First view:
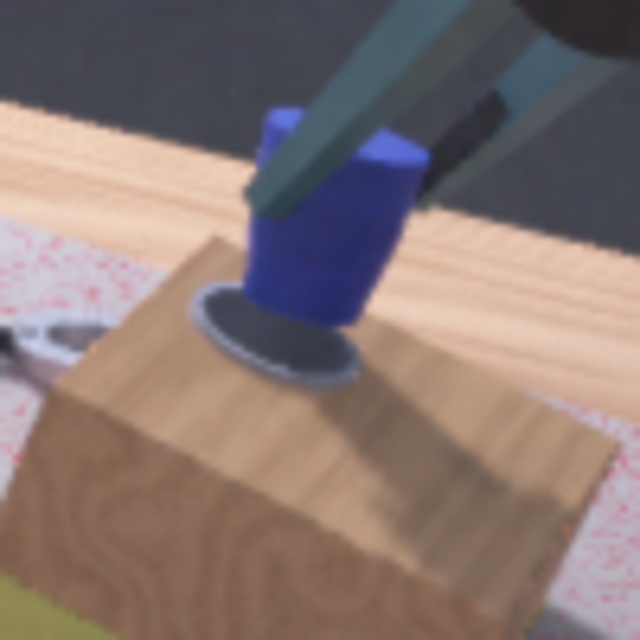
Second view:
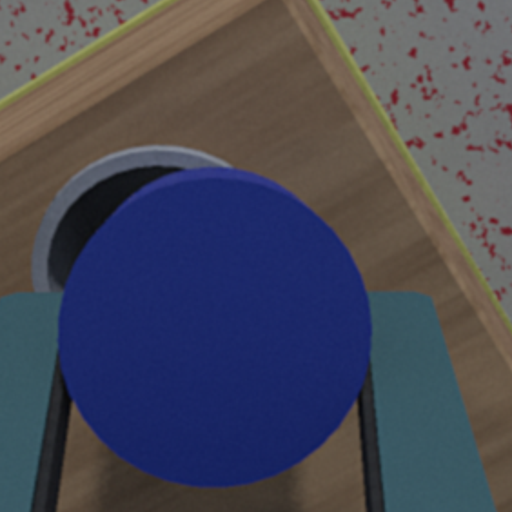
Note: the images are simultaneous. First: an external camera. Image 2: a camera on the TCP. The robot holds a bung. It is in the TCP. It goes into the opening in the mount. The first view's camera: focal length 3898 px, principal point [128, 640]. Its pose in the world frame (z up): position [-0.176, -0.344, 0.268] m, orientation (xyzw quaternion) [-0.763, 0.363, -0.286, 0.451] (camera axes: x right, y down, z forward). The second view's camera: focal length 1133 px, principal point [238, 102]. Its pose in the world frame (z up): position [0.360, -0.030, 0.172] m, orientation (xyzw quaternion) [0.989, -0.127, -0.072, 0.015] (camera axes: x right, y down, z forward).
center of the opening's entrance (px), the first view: [277, 330]
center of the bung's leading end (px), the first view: [301, 305]
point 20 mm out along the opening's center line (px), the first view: [324, 223]
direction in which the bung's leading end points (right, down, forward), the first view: [-0.25, 0.91, 0.33]
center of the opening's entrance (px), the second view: [161, 273]
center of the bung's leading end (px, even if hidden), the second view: [211, 264]
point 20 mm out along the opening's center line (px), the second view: [147, 360]
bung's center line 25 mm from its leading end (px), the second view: [214, 323]
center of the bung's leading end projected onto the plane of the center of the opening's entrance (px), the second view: [212, 253]
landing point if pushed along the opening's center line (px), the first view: [294, 321]

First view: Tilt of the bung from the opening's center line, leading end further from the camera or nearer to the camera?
nearer

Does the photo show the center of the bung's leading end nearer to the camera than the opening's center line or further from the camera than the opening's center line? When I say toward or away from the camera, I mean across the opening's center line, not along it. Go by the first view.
further

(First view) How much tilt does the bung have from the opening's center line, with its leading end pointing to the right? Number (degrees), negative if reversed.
8

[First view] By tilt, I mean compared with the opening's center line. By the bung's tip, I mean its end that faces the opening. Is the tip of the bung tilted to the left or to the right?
The tip is tilted to the right.

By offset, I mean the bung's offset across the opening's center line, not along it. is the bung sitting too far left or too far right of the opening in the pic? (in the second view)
too far right

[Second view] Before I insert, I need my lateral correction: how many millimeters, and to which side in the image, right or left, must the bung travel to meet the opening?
5.5 mm, left

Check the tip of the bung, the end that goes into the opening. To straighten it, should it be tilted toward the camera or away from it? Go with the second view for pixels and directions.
Toward the camera
